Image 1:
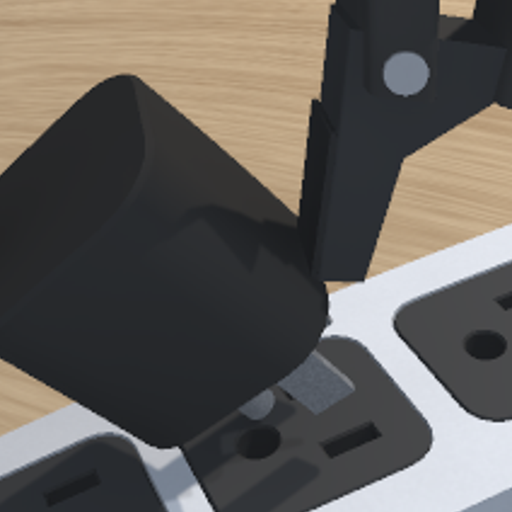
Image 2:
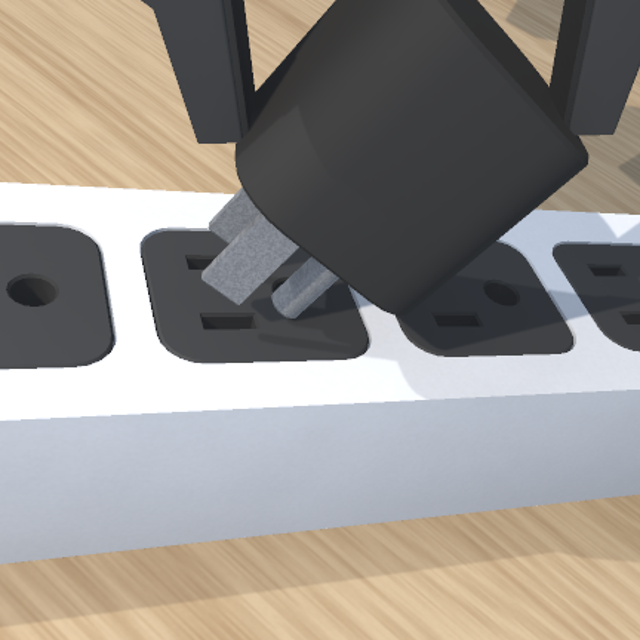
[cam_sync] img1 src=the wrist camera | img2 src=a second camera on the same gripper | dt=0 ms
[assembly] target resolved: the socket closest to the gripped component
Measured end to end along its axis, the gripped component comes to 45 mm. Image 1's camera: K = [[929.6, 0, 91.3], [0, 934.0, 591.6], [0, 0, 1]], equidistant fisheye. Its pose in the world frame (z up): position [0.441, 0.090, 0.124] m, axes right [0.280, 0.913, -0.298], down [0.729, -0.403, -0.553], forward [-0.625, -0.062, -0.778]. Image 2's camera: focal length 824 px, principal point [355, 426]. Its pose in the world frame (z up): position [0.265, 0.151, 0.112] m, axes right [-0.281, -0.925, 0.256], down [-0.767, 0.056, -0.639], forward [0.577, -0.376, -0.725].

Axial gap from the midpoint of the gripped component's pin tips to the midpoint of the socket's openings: 4 mm
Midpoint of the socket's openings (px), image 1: [296, 424]
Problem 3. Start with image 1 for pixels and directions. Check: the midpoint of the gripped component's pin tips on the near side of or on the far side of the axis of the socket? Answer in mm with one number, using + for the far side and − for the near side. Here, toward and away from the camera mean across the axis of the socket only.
4
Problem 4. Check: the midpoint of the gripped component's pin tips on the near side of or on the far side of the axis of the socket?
Far side
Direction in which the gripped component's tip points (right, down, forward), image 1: [0.73, 0.32, 0.61]
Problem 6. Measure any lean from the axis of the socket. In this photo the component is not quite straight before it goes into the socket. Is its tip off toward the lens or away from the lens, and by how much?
Away from the lens, 7°
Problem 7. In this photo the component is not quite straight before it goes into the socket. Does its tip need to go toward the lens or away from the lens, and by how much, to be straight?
Toward the lens, 7°
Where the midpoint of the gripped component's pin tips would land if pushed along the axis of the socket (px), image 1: [299, 405]
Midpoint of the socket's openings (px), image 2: [255, 291]
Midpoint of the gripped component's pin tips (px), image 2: [250, 284]
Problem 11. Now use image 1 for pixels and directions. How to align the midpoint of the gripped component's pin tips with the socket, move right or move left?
Left
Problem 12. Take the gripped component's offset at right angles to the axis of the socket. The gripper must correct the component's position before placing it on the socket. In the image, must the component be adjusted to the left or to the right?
To the left
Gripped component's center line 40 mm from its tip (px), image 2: [464, 76]
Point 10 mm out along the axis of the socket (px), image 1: [285, 371]
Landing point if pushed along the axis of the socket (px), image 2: [246, 305]
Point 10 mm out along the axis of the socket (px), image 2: [267, 237]
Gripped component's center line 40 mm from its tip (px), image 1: [79, 223]
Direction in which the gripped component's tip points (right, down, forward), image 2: [-0.70, 0.54, 0.47]
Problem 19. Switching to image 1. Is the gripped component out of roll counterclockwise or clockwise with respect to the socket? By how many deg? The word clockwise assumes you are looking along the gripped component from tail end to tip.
Clockwise, 16 degrees
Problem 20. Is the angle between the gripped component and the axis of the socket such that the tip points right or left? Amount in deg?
Right, 29 degrees
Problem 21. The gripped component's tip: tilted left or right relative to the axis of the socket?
Right
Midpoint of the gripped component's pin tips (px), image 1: [295, 384]
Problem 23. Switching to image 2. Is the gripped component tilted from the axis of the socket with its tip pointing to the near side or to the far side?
Near side
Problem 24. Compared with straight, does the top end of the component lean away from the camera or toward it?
away
